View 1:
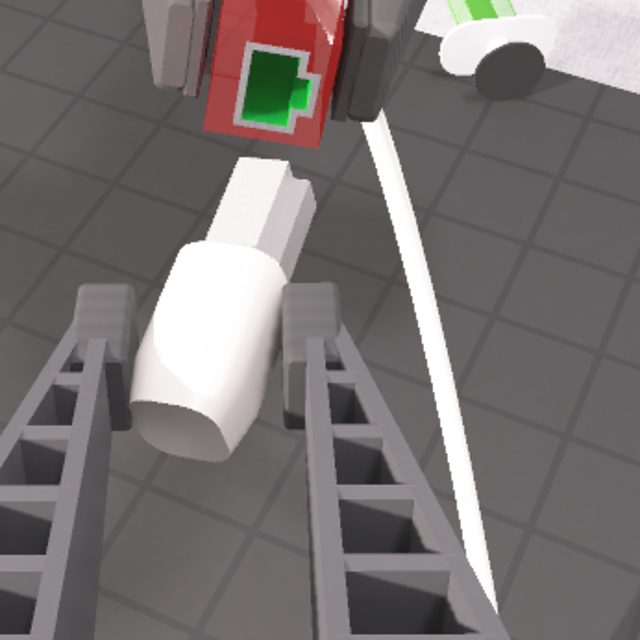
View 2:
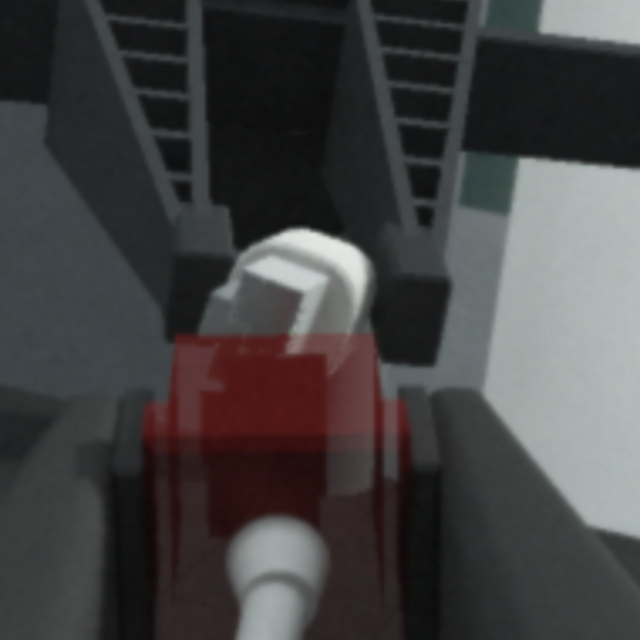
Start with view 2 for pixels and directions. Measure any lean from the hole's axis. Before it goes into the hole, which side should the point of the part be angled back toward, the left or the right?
It should be angled back toward the right.
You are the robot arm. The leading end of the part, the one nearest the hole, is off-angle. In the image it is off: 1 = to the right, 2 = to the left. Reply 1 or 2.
2
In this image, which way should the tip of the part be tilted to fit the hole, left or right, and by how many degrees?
Right, 11.4 degrees
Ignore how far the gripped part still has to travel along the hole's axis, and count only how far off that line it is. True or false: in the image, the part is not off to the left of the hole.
False
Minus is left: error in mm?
-1.9 mm
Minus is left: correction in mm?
1.9 mm
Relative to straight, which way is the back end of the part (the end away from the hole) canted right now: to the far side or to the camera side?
Far side
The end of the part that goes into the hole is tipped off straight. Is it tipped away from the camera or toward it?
toward
